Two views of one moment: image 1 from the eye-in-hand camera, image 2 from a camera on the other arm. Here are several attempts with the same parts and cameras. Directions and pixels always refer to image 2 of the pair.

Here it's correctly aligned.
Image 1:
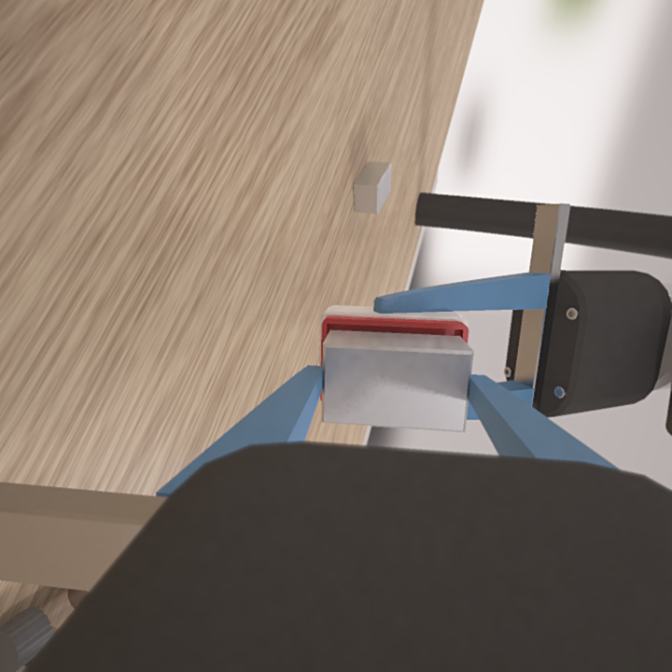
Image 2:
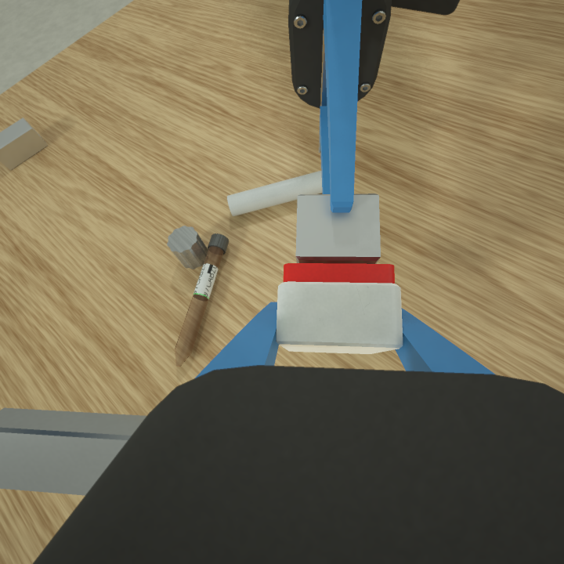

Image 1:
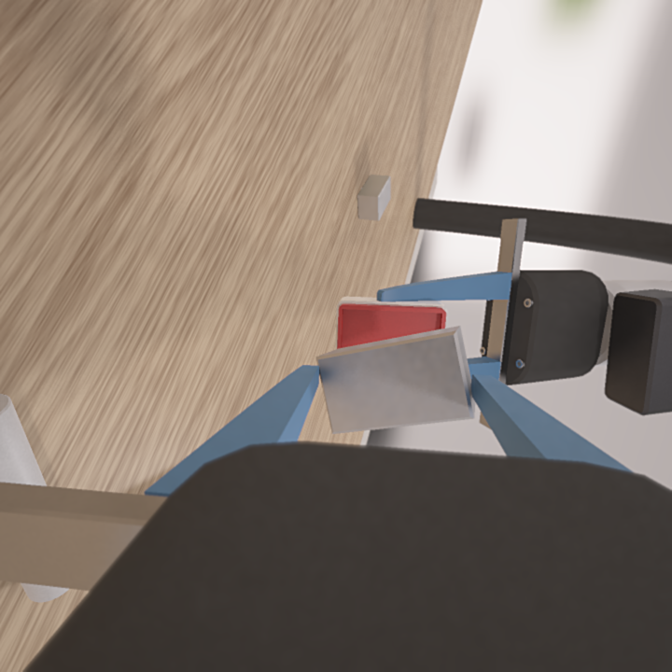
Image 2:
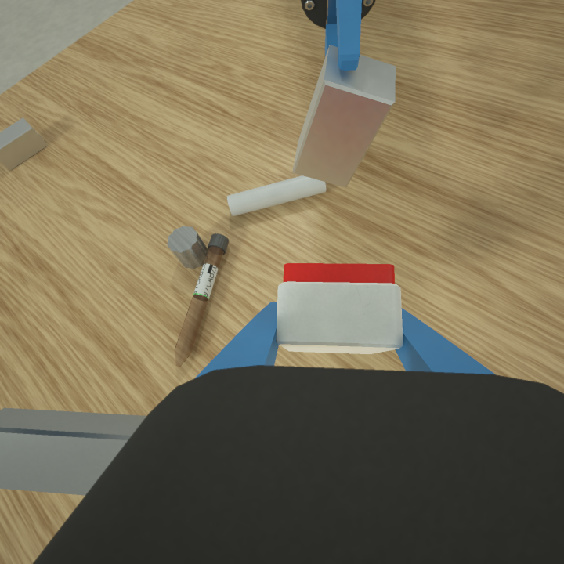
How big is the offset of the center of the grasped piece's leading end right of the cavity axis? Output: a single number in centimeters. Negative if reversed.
+0.12
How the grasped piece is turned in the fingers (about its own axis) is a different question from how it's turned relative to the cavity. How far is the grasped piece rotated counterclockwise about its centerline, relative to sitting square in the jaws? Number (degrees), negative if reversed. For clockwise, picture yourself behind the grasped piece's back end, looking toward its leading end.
+15.0
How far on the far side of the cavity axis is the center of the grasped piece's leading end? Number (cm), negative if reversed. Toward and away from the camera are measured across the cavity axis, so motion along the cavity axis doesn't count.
-0.26
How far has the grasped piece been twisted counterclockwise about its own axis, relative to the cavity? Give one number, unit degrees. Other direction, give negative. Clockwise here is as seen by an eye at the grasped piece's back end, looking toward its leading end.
+15.8
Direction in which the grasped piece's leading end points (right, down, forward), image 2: [-0.16, 0.88, -0.44]

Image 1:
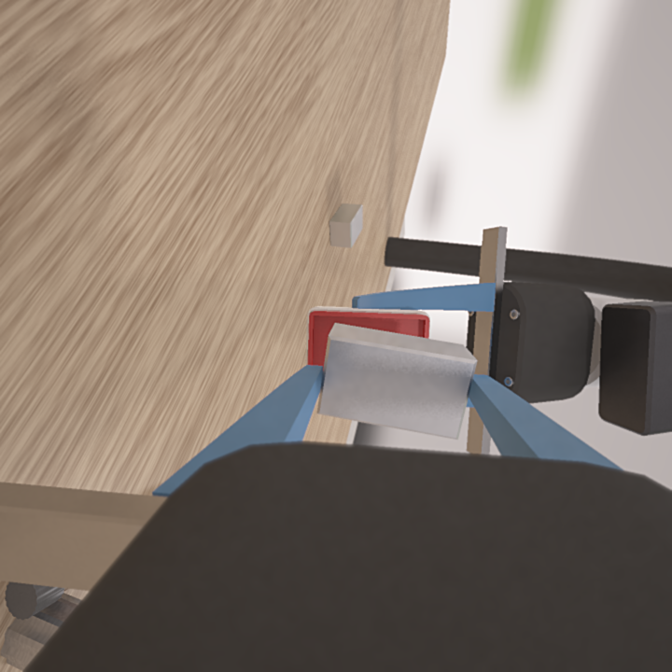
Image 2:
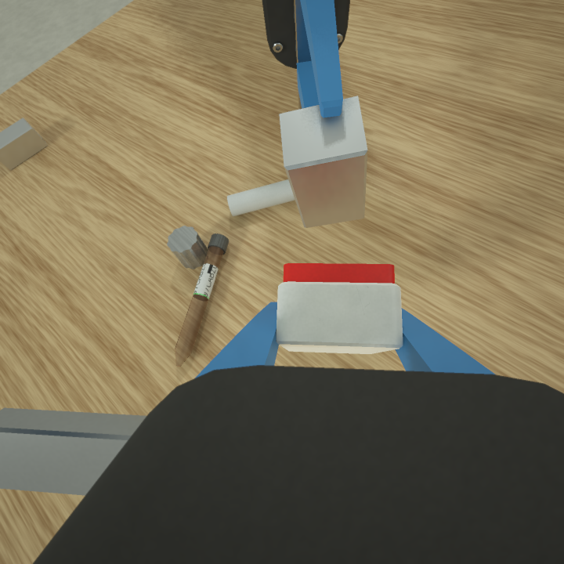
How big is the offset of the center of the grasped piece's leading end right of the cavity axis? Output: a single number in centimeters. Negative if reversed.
-0.11
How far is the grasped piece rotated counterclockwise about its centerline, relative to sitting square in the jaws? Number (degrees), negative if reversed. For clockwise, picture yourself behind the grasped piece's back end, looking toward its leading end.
-7.0
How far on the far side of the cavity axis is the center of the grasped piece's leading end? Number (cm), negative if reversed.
-0.71
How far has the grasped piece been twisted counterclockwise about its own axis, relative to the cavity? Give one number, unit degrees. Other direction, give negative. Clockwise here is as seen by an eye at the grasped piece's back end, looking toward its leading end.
-7.0
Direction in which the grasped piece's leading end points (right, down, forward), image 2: [0.07, 0.95, -0.29]

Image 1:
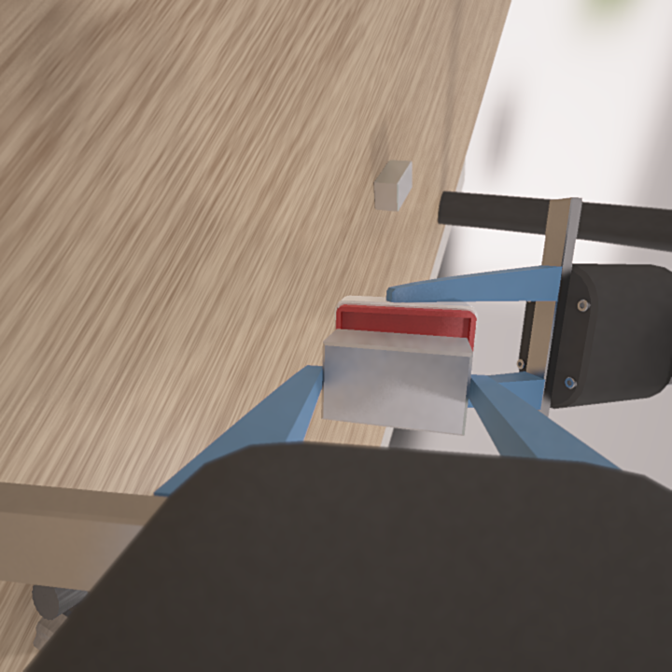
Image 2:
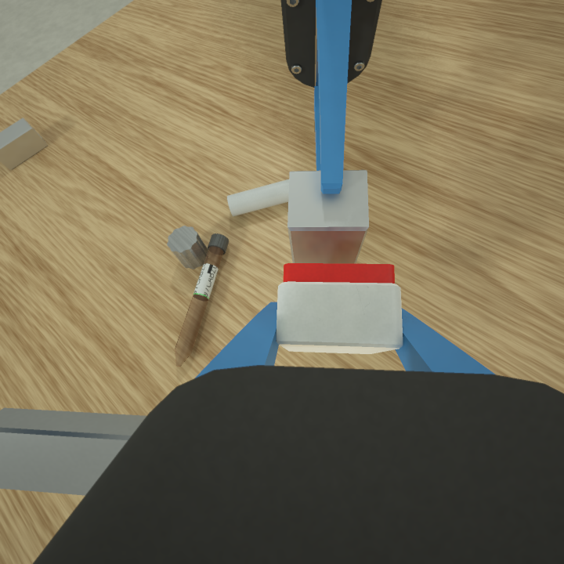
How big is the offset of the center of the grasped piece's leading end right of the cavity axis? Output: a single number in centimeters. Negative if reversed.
-0.31
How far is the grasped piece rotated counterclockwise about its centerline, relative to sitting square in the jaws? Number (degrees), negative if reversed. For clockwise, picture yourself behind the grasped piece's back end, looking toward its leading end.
0.0
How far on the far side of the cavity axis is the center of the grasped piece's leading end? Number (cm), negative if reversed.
+0.13
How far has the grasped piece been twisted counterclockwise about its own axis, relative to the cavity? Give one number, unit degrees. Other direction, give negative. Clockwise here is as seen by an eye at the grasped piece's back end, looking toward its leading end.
0.0
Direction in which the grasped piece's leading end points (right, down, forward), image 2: [-0.04, 0.96, -0.28]

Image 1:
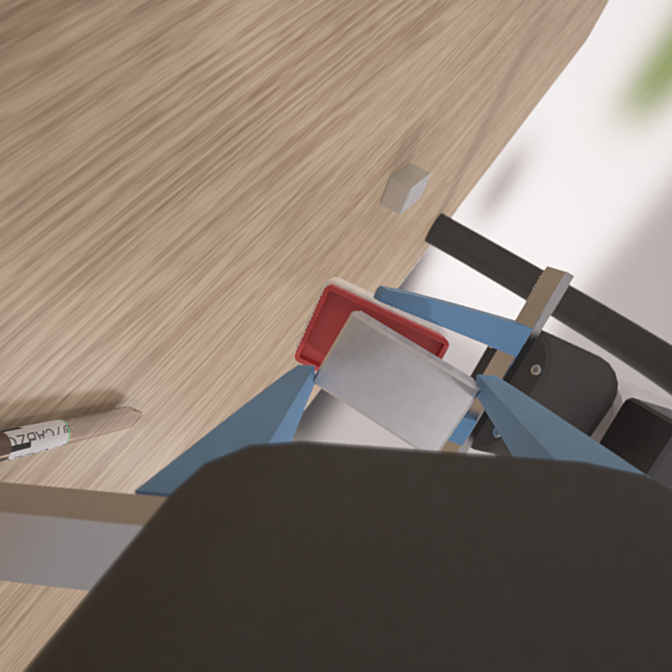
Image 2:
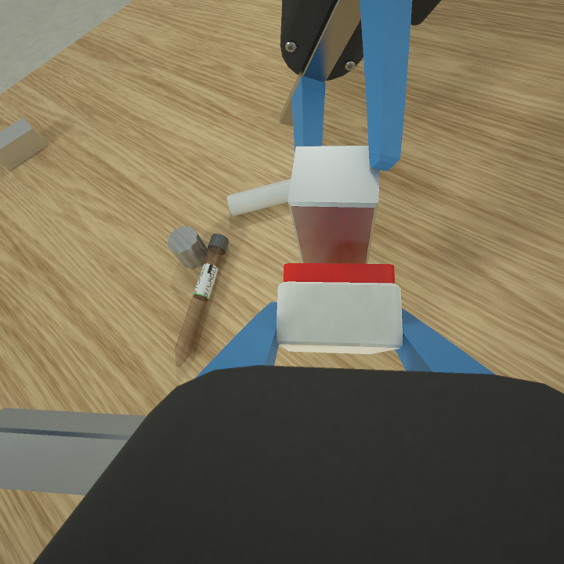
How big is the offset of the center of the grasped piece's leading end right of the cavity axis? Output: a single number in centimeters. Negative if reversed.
-0.01
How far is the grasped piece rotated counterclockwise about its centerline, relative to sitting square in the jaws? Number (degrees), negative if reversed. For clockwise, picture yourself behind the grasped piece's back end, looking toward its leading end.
-28.2
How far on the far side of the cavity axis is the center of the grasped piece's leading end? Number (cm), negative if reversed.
-1.08
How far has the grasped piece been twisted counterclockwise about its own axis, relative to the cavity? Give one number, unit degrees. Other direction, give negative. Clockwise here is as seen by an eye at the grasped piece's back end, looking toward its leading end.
-4.9
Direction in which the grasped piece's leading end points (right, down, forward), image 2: [-0.14, 0.93, -0.35]

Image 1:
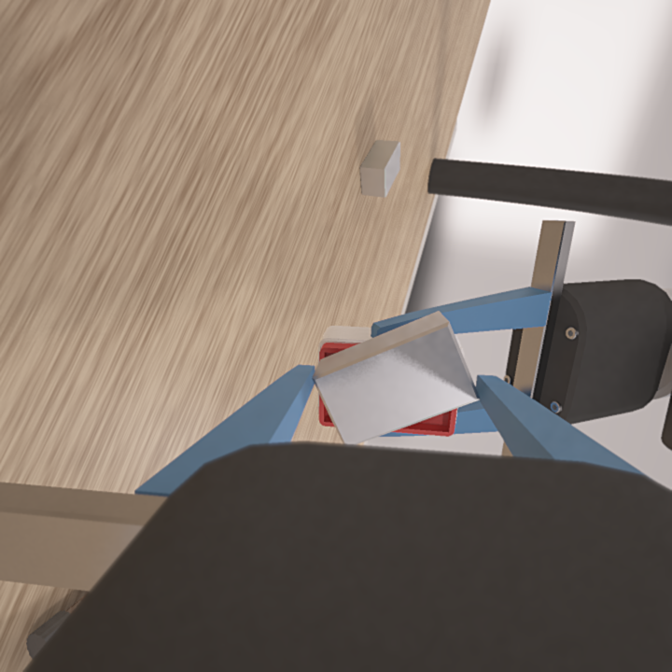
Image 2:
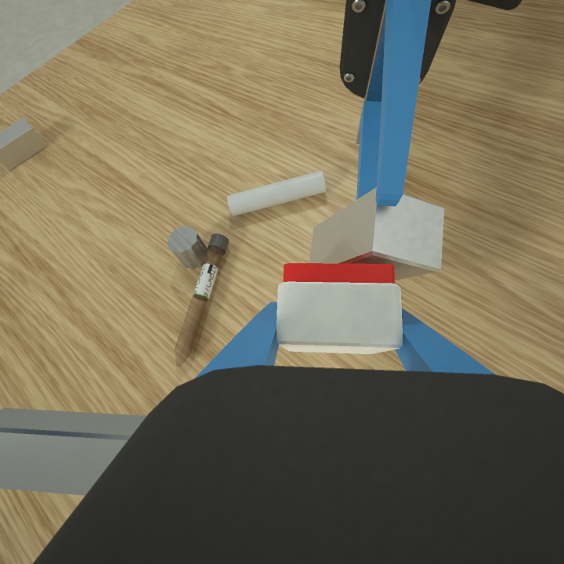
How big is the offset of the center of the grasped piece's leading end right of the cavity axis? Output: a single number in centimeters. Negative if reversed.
+1.15
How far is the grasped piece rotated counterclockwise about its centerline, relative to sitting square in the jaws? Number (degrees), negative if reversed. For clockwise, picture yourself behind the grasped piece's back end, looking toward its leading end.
+25.9
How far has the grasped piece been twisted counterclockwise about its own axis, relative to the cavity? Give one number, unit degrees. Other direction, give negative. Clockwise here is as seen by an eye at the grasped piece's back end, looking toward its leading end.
+25.9
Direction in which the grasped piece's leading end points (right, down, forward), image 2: [-0.14, 0.97, -0.18]
